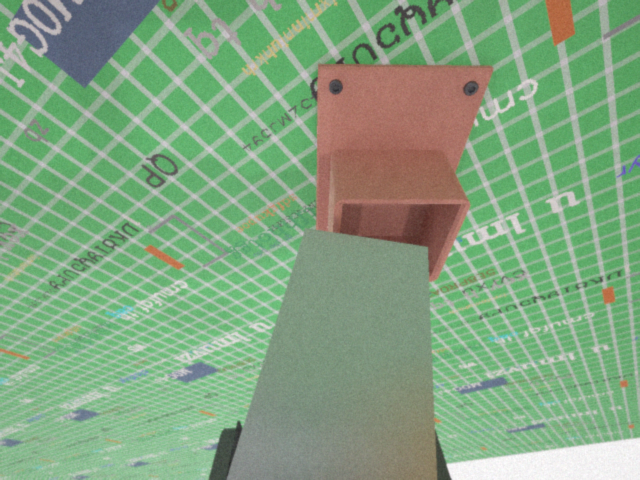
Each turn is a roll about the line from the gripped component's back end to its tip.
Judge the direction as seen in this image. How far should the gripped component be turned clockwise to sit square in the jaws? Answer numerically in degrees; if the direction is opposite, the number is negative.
-3
